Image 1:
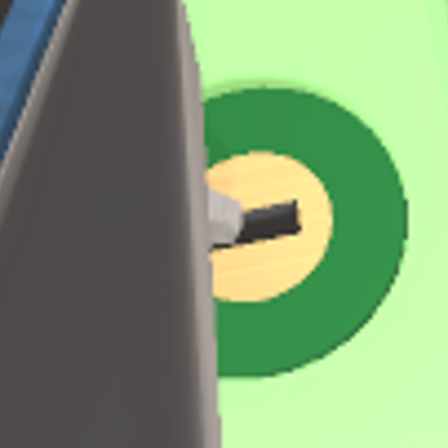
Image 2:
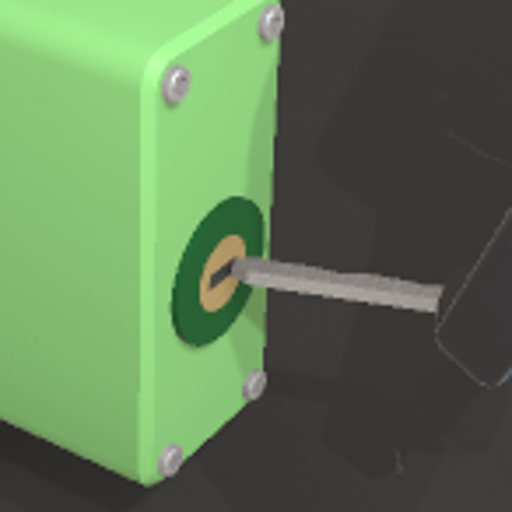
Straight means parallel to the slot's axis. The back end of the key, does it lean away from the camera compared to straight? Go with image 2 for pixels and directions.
Yes
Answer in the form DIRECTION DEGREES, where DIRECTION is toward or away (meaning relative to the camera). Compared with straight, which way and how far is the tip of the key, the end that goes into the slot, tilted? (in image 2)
toward 14.5
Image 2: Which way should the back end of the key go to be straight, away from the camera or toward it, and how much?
Toward the camera, 14.5 degrees.
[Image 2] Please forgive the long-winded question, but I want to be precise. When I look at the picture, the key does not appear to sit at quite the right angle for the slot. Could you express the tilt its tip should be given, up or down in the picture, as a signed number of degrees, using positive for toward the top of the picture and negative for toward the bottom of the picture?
+12.8°
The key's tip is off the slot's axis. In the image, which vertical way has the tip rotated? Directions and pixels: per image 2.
Down
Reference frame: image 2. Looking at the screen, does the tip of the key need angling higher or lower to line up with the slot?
Higher
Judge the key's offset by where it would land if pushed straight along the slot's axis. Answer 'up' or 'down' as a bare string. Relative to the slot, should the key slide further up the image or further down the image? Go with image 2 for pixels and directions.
down
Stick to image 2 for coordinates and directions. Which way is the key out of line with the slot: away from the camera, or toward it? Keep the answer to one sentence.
It is out of line away from the camera.
